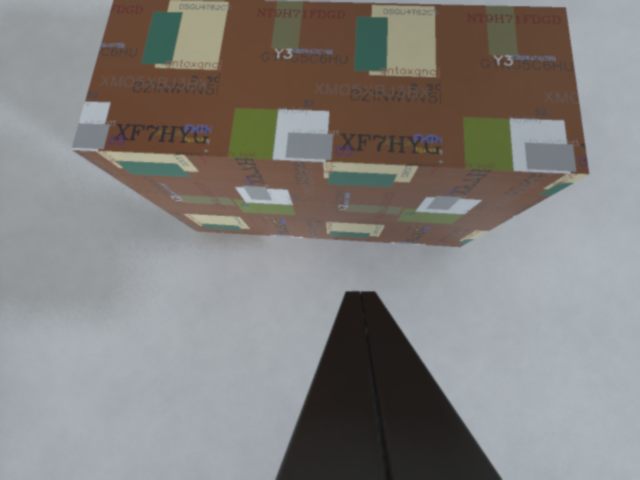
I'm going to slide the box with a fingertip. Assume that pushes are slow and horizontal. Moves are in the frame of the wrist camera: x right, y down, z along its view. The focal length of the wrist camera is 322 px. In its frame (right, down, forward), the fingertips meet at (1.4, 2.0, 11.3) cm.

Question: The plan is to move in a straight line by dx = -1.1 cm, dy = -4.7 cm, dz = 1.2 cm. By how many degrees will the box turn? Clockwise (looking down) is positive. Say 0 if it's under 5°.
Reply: 0

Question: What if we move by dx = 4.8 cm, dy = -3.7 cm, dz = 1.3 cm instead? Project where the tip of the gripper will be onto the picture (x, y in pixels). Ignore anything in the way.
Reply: (478, 196)

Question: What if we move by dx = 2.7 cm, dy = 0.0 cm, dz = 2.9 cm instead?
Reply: (412, 285)

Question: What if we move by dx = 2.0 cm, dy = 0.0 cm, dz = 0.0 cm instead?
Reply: (415, 297)
